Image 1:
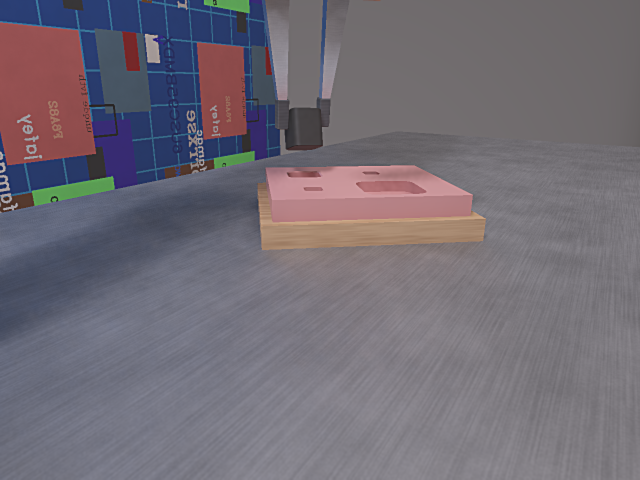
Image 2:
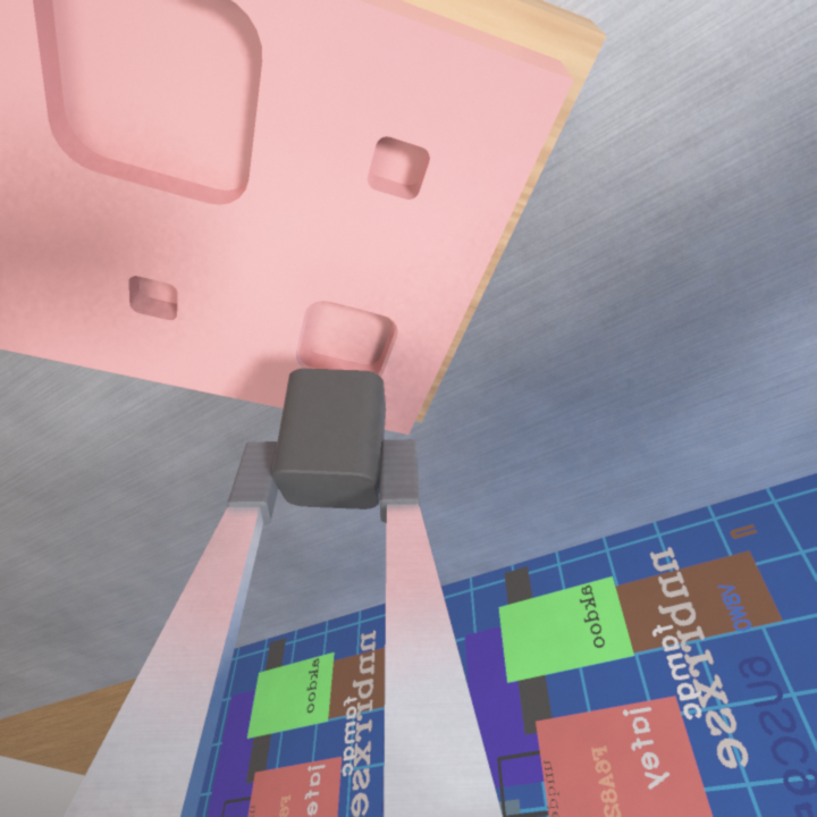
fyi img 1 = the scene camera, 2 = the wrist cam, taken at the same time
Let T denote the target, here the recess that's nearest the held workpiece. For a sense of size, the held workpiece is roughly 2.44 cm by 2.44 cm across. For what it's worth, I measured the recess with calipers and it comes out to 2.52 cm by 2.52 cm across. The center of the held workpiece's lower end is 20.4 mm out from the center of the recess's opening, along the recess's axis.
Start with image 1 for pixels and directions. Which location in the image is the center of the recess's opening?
(304, 174)
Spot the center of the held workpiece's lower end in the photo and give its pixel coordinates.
(304, 148)
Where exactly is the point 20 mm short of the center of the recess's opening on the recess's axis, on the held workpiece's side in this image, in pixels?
(304, 148)
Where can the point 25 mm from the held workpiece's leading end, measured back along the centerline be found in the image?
(302, 115)
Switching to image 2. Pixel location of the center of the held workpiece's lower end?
(339, 393)
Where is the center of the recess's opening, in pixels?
(345, 344)
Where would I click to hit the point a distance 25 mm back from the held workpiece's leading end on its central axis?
(329, 480)
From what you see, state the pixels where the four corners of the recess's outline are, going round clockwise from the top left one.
(311, 299), (399, 321), (376, 384), (296, 366)
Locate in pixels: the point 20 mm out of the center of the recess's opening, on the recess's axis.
(340, 391)
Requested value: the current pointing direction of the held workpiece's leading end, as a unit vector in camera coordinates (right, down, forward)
[0.05, -0.87, 0.48]
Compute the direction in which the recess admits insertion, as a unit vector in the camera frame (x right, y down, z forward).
[0.00, -0.71, 0.70]
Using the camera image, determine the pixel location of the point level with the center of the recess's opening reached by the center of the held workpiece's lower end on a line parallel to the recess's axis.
(345, 345)
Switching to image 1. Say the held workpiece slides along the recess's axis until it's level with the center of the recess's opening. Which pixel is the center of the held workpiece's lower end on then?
(304, 174)
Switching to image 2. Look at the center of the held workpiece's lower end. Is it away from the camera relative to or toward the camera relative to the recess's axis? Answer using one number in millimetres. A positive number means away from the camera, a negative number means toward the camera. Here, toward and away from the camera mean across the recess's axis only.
0.1
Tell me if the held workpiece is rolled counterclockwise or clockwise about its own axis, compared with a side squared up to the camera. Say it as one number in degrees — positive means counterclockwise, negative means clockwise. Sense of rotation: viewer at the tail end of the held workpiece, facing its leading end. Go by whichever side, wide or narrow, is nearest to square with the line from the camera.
10
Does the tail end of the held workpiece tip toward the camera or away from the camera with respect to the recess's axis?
away
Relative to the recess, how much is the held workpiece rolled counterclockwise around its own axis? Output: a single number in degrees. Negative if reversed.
17
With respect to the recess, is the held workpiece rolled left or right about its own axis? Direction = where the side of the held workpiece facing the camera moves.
left
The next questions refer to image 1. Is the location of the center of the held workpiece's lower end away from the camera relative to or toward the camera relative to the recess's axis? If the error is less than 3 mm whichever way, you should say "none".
none
